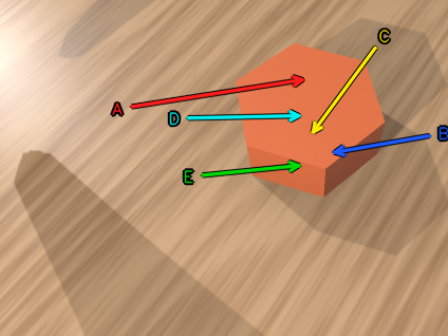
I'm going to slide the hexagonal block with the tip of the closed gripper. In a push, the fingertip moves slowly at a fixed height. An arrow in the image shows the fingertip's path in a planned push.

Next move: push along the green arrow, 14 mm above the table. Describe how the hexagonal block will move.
It slides, and turns counterclockwise by about 30° (seen from above).
